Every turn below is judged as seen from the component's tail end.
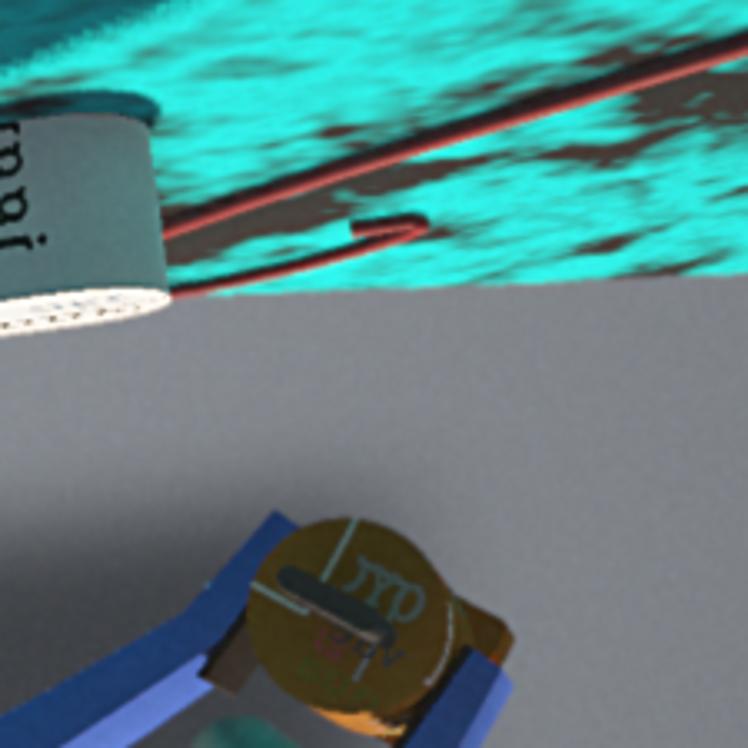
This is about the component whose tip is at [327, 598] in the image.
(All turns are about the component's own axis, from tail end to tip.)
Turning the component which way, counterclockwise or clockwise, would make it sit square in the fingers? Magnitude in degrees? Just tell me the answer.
counterclockwise, 7 degrees
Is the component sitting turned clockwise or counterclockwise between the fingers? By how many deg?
clockwise, 7 degrees
